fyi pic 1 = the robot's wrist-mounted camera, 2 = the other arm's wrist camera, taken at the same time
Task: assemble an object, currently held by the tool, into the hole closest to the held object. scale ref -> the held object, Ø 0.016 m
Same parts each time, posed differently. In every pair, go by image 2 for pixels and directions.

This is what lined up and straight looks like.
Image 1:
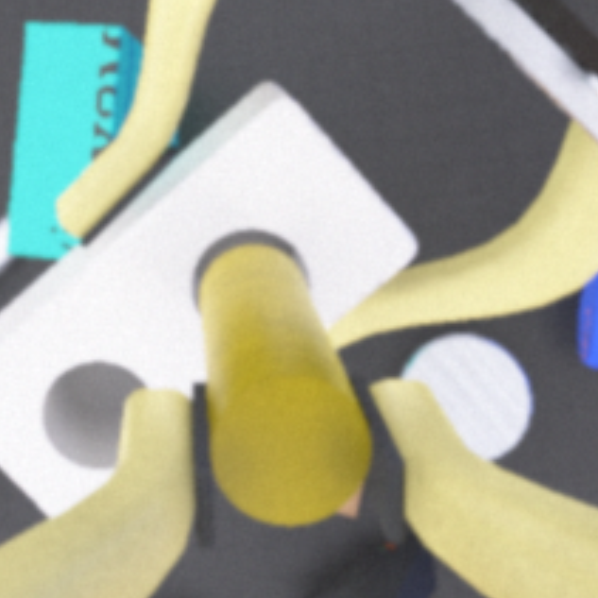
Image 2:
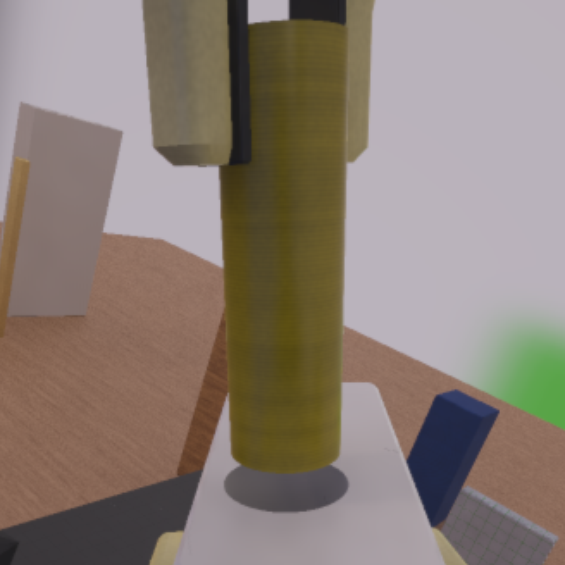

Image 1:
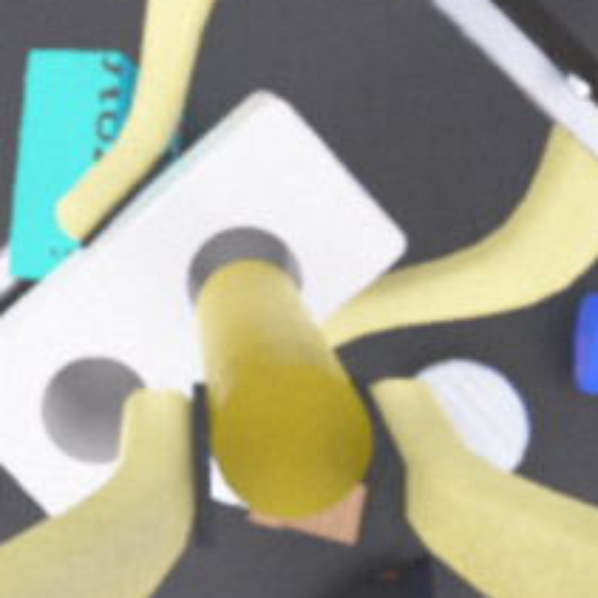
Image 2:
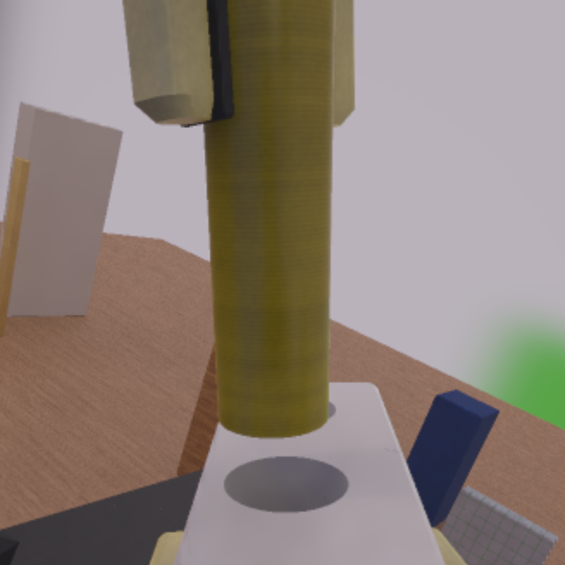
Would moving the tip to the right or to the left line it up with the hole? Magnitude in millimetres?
right, 1.7 mm

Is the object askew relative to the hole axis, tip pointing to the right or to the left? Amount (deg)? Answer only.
0 degrees

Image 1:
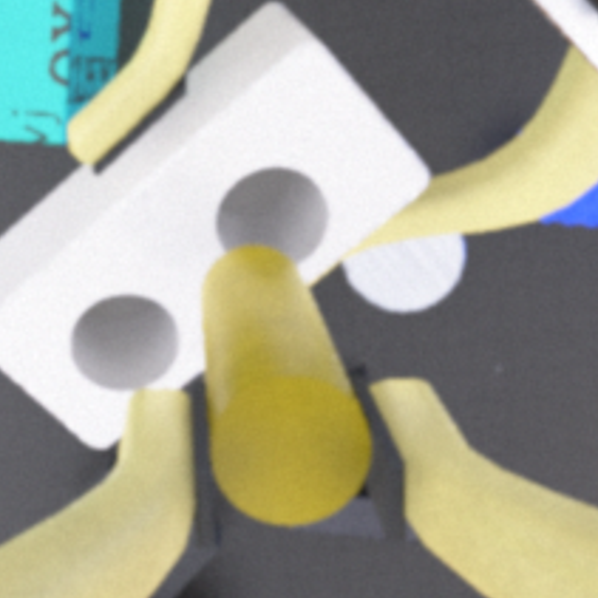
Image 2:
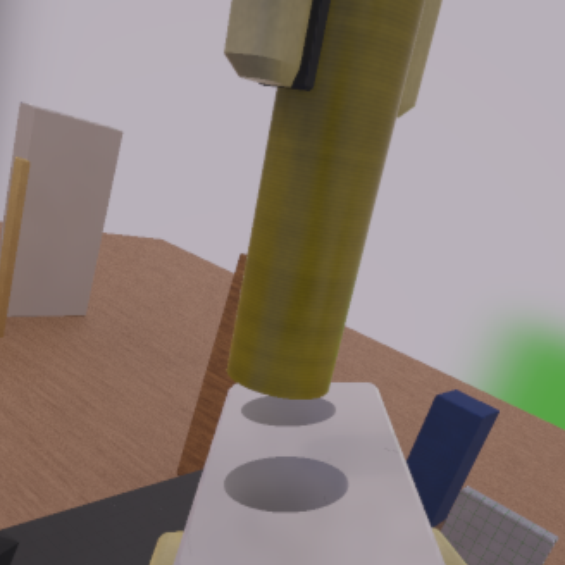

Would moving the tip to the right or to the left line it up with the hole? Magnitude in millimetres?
right, 1.0 mm

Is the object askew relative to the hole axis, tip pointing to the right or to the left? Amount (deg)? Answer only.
left, 12 degrees

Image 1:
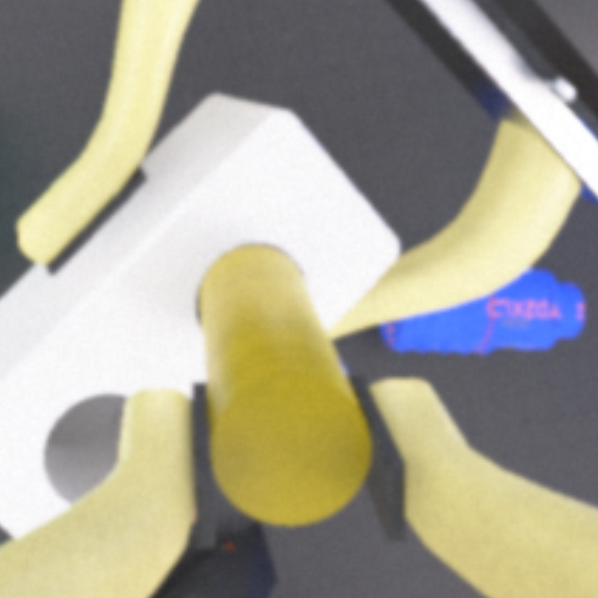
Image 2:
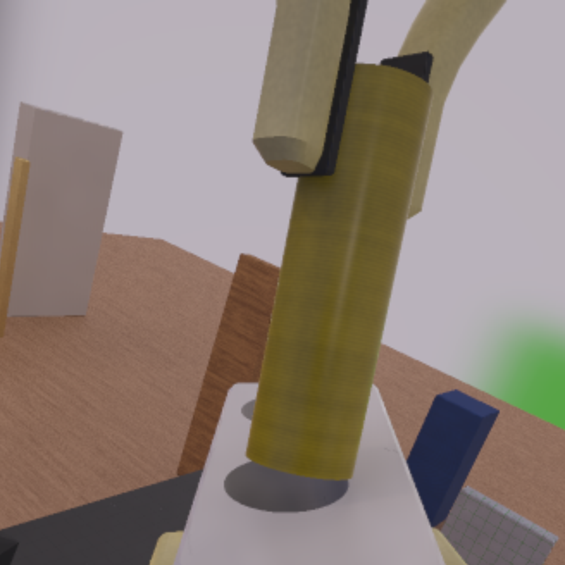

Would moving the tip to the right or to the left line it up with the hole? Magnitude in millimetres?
left, 1.9 mm

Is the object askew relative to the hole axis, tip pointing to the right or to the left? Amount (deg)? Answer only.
left, 11 degrees
